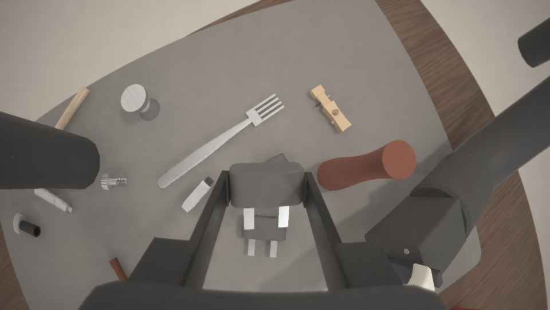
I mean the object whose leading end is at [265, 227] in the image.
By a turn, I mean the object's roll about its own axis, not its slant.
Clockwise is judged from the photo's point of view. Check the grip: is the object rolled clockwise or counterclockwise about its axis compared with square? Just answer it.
Counterclockwise
